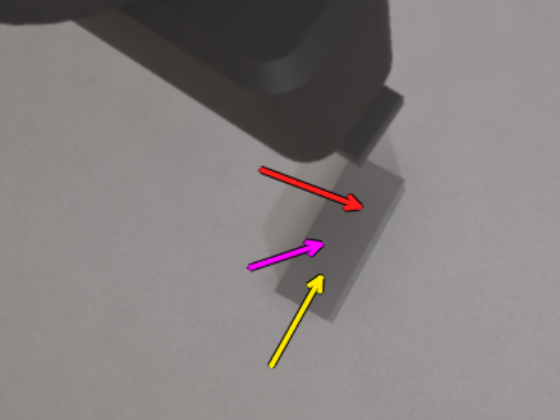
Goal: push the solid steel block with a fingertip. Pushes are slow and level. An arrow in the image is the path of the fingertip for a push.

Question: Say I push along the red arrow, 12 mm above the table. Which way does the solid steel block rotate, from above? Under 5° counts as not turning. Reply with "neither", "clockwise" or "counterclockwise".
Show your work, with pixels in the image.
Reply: The push goes from (261, 169) to (359, 206).
In the image, it goes mostly right.
The center of mass is at (342, 238).
The push's line passes above the center of mass.
Pushing right, above the center of mass, turns it clockwise.
Answer: clockwise
